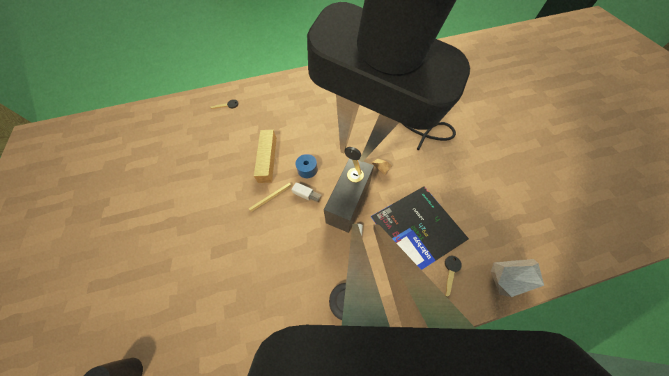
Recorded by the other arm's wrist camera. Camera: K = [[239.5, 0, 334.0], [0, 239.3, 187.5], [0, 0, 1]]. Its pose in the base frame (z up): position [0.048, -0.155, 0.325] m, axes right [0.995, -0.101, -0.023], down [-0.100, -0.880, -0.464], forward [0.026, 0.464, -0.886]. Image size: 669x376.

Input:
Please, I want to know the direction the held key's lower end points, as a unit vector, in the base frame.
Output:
[0.23, -0.13, -0.96]

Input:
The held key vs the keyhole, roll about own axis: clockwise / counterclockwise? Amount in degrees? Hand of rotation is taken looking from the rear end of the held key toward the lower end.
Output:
Unclear from this view: somewhere between 47° clockwise and 6° counterclockwise. I'd look again from closer, or from another side.

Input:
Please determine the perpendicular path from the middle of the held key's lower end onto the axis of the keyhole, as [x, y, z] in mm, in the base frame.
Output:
[-5.2, 0.9, 0.0]

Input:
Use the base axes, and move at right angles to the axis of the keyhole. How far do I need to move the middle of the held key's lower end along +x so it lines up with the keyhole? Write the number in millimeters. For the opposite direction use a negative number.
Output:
-5.2

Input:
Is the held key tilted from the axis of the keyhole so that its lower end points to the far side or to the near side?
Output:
Near side

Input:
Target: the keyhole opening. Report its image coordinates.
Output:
[355, 174]

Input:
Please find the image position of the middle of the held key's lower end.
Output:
[359, 174]

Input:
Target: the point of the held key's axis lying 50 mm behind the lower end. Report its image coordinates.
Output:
[351, 148]

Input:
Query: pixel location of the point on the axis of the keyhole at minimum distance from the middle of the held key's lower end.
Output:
[355, 174]

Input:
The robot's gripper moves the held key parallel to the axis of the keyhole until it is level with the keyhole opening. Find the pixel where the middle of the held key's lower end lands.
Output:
[359, 175]

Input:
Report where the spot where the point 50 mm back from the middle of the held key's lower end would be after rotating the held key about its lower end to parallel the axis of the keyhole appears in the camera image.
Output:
[362, 151]
